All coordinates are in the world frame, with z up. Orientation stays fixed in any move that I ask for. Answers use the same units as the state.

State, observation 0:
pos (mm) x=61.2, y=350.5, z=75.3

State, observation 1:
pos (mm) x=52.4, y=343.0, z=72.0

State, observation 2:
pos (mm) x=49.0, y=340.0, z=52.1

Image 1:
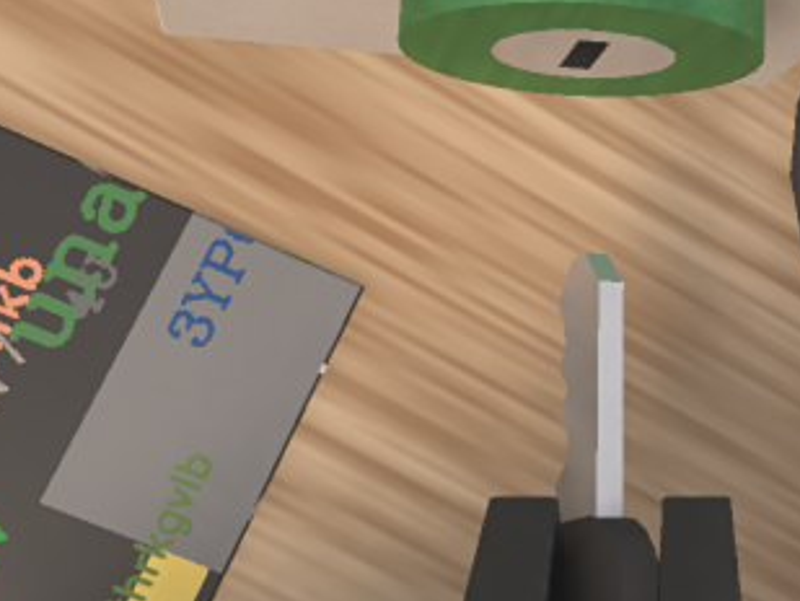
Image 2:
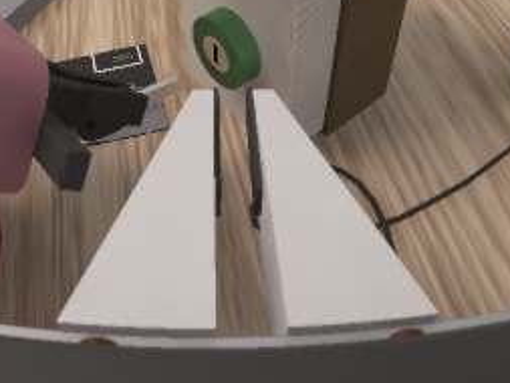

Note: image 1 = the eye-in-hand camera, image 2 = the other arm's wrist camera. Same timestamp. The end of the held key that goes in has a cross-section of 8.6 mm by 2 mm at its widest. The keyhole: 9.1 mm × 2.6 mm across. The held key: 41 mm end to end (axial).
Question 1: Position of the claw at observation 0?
x=61.2, y=350.5, z=75.3
